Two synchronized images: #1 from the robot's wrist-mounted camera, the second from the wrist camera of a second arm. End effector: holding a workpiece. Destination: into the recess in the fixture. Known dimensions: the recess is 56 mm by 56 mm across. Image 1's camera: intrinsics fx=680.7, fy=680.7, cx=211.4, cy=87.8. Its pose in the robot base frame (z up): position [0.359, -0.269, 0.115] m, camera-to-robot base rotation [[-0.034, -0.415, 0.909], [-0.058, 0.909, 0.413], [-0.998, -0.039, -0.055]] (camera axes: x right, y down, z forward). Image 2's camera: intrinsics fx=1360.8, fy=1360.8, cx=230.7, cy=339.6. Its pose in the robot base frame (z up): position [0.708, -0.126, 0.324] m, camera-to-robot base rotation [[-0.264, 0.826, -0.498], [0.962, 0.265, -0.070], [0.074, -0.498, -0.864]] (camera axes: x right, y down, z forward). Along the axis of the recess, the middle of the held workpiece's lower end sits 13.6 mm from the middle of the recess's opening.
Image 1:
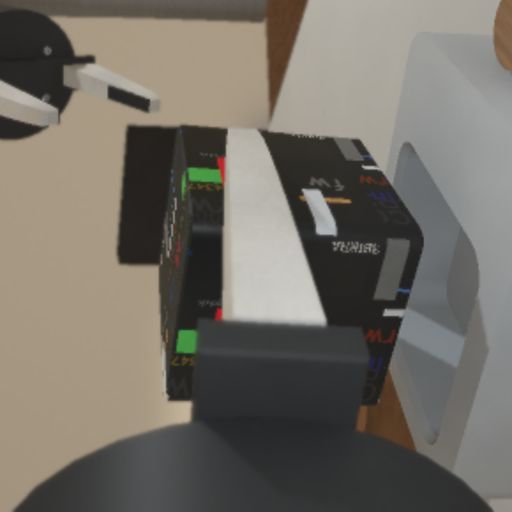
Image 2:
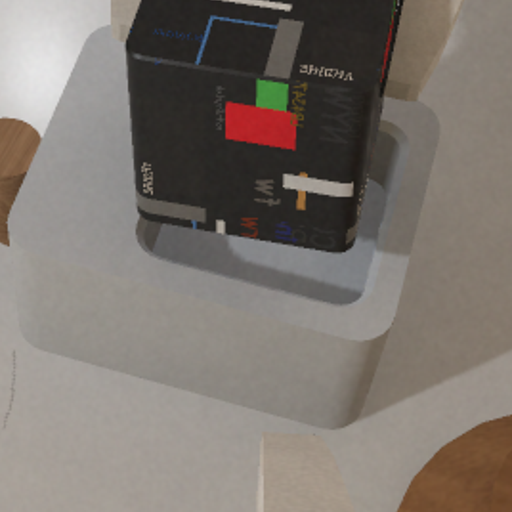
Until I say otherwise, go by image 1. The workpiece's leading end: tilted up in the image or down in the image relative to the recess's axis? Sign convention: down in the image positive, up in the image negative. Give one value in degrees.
1.5
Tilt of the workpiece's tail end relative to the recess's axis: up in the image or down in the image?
up
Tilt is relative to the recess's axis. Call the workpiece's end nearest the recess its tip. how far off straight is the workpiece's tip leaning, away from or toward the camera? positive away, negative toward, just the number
+5.6°
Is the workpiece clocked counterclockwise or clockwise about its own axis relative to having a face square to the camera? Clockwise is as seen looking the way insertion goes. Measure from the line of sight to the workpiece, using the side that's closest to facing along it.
clockwise
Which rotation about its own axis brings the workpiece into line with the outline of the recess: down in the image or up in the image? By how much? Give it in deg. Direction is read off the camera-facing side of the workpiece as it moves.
3.1° down
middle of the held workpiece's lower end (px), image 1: (366, 262)
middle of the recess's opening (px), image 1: (416, 282)
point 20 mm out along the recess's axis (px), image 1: (342, 280)
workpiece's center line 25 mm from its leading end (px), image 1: (275, 257)
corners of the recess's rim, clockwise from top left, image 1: (404, 140), (480, 267), (430, 447), (373, 292)
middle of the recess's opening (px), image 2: (276, 187)
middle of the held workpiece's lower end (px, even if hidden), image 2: (263, 156)
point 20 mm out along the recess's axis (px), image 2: (285, 137)
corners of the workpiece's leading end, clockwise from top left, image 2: (185, 68), (381, 99), (349, 255), (136, 218)
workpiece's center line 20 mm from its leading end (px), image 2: (265, 98)
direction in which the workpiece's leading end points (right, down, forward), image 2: [-0.01, 0.56, 0.83]
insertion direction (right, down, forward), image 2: [-0.07, 0.50, 0.86]
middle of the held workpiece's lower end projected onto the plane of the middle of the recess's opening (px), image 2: (258, 190)
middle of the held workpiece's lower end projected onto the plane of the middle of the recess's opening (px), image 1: (416, 264)
